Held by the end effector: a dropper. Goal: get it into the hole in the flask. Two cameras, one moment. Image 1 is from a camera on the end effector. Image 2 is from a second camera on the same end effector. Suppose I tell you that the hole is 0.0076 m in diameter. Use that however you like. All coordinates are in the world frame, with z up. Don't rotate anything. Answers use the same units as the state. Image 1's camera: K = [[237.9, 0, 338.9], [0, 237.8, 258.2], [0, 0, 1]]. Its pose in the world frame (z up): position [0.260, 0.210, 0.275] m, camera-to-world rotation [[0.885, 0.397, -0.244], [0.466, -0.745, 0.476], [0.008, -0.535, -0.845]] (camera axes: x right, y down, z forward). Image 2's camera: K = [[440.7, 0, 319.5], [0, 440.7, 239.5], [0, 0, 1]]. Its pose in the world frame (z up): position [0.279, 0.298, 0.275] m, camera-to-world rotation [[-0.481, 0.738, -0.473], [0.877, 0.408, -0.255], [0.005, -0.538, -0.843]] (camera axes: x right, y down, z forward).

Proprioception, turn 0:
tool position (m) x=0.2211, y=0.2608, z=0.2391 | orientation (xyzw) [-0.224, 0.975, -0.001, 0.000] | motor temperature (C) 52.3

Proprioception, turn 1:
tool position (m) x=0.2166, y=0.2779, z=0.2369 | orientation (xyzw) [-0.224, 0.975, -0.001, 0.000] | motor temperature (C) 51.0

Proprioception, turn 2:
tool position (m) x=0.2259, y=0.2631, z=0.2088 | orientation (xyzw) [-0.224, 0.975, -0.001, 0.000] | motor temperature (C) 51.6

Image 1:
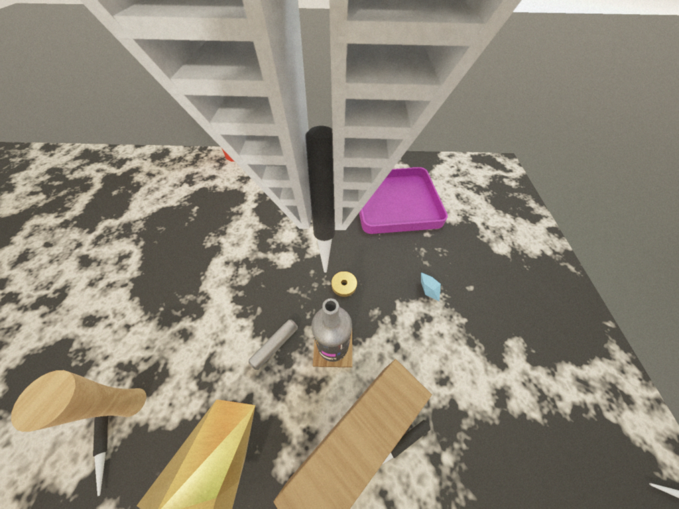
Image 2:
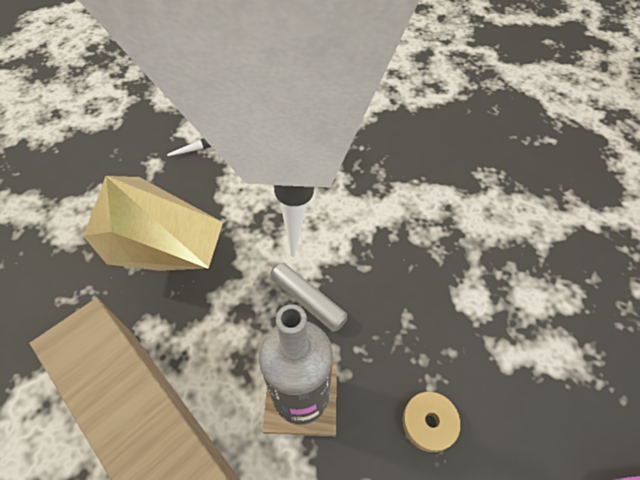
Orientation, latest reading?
[-0.224, 0.975, -0.001, 0.000]

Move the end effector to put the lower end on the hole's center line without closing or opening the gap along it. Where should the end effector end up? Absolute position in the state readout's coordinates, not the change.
x=0.2287, y=0.2616, z=0.2088
